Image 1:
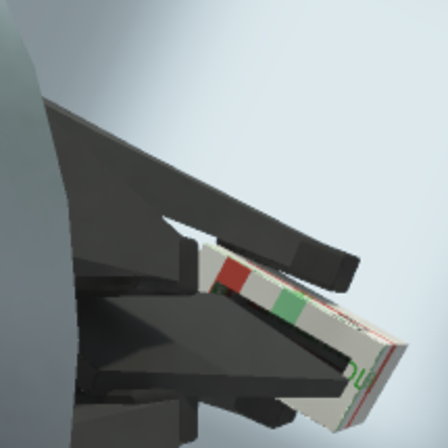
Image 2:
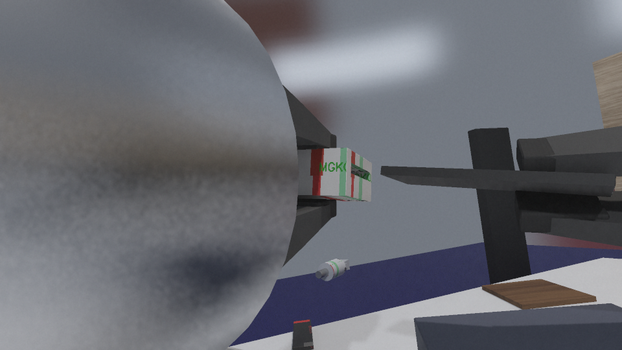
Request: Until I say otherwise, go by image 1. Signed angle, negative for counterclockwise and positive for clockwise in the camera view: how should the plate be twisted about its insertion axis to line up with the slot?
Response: -1.5°

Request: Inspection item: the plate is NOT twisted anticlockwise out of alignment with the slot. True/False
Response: True

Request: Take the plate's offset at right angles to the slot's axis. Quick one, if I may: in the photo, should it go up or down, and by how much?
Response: Up, 3.1 mm

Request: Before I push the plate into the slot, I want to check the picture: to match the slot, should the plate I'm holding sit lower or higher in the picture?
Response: higher

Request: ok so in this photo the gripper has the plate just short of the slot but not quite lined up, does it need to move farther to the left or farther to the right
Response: farther to the left

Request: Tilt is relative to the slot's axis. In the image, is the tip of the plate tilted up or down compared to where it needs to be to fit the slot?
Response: down

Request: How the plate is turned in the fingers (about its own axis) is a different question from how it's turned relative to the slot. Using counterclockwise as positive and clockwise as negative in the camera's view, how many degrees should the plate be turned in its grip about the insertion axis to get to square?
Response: +30.7°

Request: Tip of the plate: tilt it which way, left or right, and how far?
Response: 13.3° to the left
